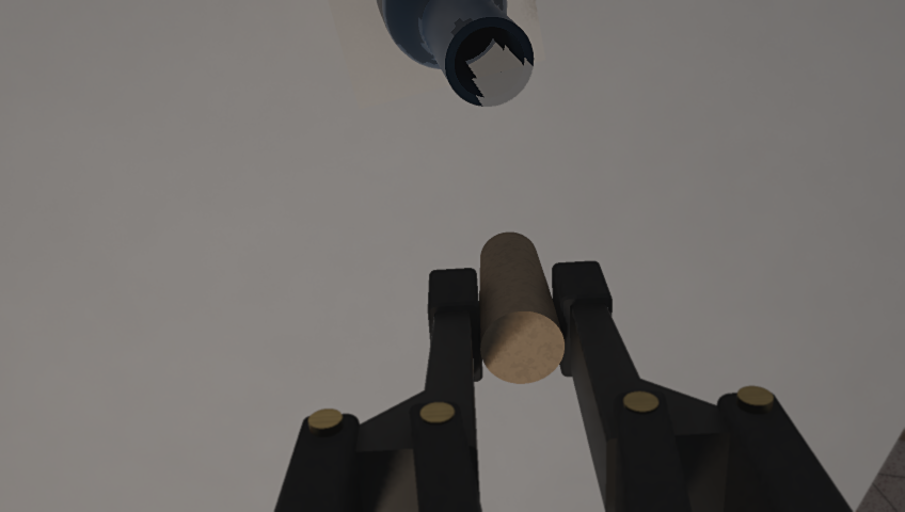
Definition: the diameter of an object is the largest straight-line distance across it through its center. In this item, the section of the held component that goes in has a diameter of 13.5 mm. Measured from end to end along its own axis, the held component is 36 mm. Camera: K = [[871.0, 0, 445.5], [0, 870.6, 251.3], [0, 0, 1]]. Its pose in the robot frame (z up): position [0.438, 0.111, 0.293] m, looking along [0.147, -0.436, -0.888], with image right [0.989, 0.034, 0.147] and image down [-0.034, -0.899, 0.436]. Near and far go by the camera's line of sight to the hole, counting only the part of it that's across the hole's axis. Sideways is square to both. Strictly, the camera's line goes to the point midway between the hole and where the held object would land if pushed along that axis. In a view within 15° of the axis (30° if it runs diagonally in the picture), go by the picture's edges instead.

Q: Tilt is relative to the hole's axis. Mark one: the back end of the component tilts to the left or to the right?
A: left
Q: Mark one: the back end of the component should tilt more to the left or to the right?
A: right
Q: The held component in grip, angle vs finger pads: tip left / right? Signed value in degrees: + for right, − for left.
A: 0
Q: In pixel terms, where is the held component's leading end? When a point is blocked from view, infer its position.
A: [508, 258]
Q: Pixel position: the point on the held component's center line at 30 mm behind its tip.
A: [519, 329]
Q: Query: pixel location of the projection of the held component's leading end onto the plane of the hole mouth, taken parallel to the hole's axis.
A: [500, 240]
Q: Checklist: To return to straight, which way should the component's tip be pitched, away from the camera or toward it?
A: The tip should be pitched 6° toward the camera.
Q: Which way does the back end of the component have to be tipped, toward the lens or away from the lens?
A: Away from the lens
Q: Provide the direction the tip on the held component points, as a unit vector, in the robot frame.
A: [0.15, -0.02, -0.99]
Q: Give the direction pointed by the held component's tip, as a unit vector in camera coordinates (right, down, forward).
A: [0.00, -0.41, 0.91]
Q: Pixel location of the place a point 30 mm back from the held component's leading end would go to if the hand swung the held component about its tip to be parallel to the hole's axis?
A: [544, 332]
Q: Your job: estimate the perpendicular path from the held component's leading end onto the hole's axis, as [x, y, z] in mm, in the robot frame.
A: [-4.6, 38.8, 0.0]
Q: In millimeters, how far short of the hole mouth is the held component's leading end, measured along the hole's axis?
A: 8.4 mm
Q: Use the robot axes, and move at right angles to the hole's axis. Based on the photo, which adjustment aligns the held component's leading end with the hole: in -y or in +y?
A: +y
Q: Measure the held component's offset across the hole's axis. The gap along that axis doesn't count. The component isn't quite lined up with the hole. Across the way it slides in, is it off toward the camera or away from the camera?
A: away
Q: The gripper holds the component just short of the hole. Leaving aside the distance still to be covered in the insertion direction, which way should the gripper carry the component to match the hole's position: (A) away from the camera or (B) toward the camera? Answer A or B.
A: B
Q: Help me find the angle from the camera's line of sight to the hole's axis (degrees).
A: 18°
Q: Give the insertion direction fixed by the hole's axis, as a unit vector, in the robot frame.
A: [0.00, 0.00, -1.00]
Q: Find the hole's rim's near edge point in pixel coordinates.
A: [472, 32]
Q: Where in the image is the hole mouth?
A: [489, 62]
